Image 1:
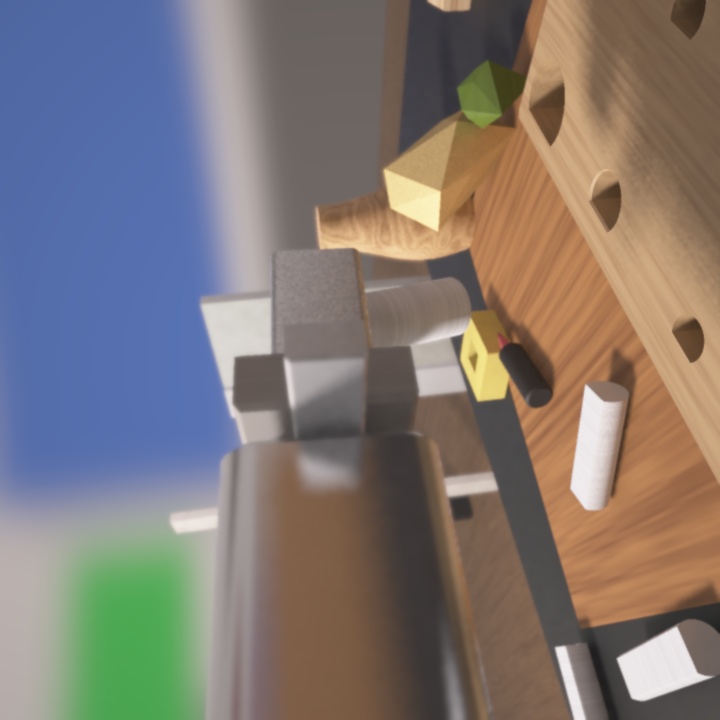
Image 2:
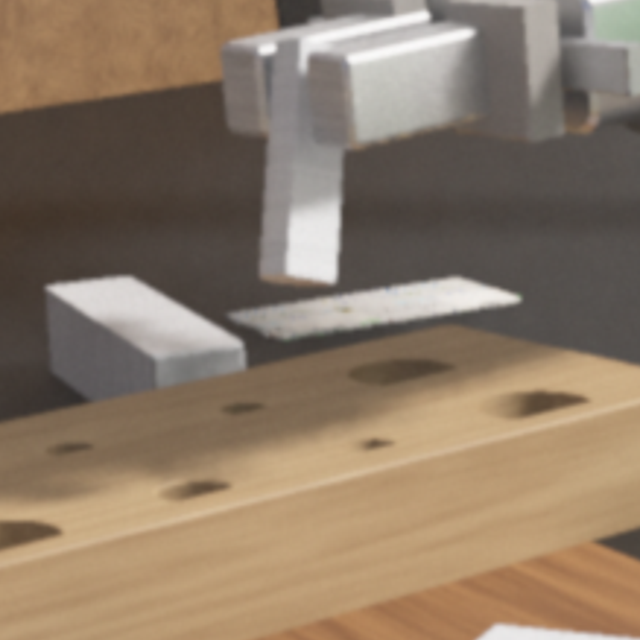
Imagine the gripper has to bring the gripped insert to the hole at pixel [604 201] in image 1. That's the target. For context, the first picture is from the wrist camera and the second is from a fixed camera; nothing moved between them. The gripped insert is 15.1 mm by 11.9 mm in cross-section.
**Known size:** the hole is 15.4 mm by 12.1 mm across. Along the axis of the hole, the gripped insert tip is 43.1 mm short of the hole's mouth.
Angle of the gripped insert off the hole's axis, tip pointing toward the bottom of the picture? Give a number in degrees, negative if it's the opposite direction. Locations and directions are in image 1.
-4

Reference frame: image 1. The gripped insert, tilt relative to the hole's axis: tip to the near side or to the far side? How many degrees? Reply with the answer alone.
Far side, 20°

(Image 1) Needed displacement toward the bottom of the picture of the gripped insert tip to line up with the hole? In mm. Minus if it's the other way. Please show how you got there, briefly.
Tip at (452, 306), hole at (604, 201)
Gap along the axis ≈ 43.1 mm
Pushed straight in, it lands at (609, 291)
Its miss has a component of 89.8 px toward the bottom of the picture
Scale that way ≈ 3.81 px/mm
Offset = 89.8 / 3.81 = 23.6 mm
So: -23.6
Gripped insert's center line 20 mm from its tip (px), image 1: (386, 320)
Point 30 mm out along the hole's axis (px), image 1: (494, 210)
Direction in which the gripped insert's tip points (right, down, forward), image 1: [0.88, -0.21, 0.43]
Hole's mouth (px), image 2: (192, 490)
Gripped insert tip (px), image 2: (297, 279)
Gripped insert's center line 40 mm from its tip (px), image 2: (309, 82)
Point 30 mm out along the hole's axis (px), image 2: (183, 346)
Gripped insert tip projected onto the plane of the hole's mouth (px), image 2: (307, 486)

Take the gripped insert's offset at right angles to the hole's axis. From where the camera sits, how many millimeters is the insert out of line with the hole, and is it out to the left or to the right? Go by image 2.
23.5 mm, to the right

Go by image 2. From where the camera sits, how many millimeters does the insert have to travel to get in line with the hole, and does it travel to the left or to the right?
23.5 mm, to the left

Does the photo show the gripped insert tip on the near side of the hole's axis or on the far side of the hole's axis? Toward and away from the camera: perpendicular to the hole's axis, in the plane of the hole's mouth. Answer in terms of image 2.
Near side

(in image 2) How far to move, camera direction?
2.5 mm away from the camera.
